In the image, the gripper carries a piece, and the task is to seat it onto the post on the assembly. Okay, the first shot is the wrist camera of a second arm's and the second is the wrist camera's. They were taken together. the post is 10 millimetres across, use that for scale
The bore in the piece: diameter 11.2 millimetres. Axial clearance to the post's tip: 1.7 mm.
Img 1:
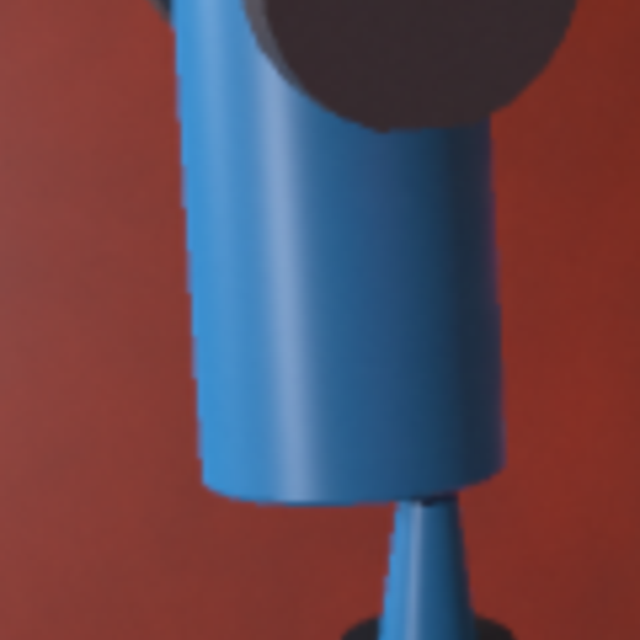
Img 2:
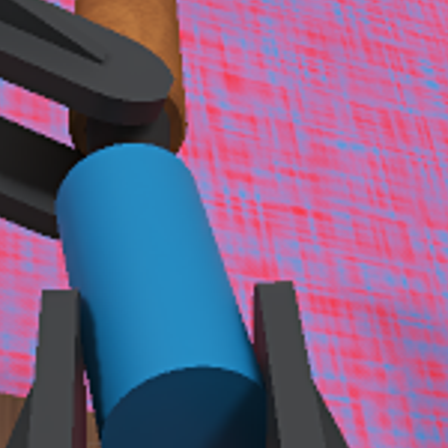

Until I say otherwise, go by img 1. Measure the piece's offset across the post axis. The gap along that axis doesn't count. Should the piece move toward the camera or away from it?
away
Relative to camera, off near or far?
Near
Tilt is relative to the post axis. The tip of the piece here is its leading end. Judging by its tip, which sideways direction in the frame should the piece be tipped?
Left
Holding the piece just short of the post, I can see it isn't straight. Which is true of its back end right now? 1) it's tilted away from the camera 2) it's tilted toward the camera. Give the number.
1
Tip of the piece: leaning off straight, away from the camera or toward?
Toward
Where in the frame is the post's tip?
(428, 495)
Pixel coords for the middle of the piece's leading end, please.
(354, 474)
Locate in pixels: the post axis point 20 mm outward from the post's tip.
(427, 101)
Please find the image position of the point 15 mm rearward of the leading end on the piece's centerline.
(338, 170)
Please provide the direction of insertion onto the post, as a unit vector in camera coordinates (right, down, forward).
[0.01, 0.97, 0.25]
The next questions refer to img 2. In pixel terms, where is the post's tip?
(129, 225)
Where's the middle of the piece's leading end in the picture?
(126, 203)
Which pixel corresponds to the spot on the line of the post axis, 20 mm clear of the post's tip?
(131, 344)
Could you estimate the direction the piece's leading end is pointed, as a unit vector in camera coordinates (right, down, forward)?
[-0.16, -0.49, 0.86]
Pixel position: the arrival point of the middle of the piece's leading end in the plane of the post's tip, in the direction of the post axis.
(126, 194)
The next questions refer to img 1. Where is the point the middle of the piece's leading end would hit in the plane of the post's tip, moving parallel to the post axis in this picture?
(355, 506)
